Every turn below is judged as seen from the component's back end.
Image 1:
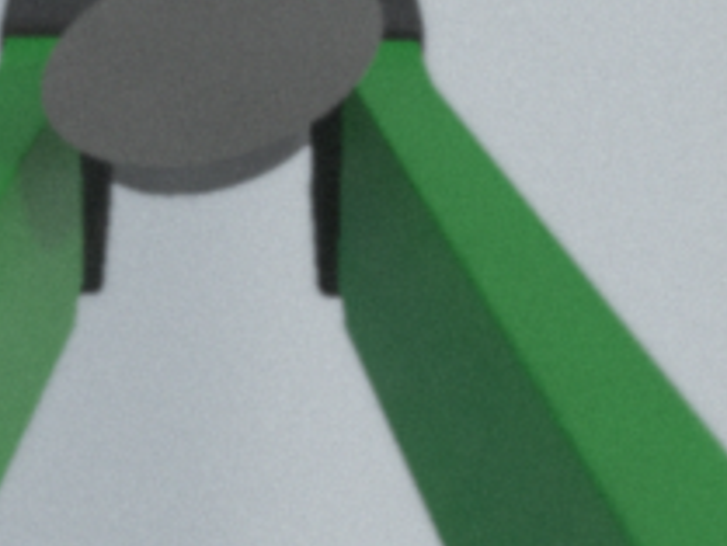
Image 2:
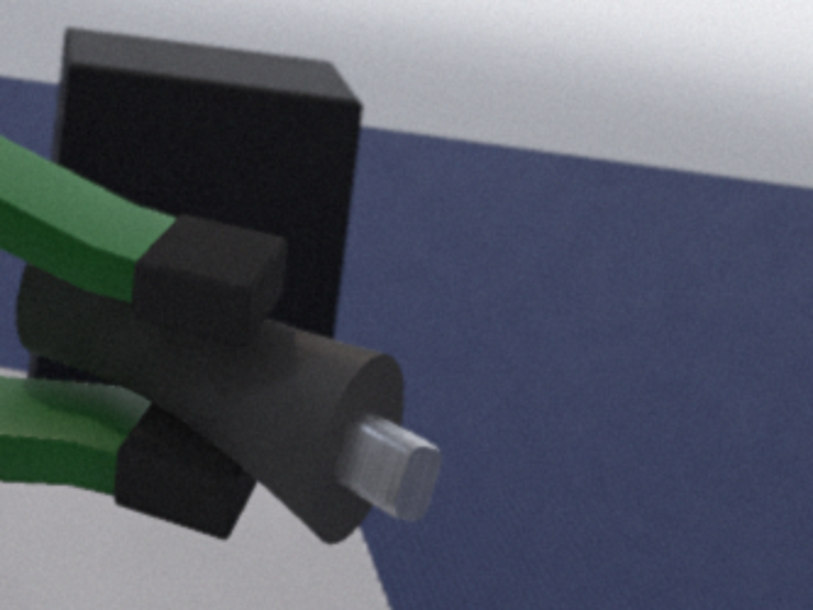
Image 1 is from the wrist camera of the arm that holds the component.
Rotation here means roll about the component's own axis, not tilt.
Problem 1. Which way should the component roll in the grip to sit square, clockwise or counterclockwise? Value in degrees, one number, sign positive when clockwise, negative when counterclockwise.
+17

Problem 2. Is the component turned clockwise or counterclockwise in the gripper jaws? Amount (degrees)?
17 degrees counterclockwise
